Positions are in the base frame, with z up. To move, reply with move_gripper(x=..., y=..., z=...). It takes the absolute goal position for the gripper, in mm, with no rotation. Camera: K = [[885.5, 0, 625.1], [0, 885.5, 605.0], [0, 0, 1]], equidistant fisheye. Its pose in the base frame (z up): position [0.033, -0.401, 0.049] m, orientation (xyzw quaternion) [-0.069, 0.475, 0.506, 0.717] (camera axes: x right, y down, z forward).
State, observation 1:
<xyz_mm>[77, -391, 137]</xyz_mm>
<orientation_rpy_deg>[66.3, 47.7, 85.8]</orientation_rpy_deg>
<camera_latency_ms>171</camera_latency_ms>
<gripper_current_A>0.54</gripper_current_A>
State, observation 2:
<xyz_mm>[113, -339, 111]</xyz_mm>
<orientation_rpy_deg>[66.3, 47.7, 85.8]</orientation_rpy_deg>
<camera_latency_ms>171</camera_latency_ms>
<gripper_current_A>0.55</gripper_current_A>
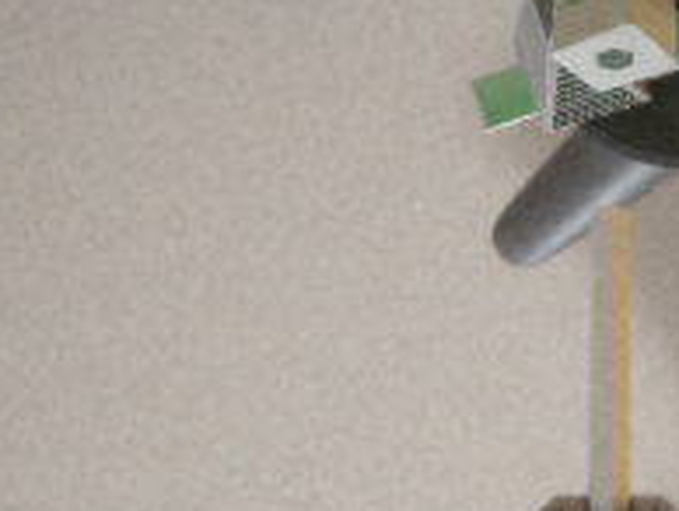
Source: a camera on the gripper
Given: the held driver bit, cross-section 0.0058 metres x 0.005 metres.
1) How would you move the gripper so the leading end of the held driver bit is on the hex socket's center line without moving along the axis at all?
move_gripper(x=113, y=-339, z=110)
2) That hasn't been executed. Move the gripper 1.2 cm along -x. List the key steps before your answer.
Now at [113, -339, 111]
Move by [-12, 0, 0]
x: 113 - 12 = 101
y: -339 + 0 = -339
z: 111 + 0 = 111
Final answer: move_gripper(x=101, y=-339, z=111)
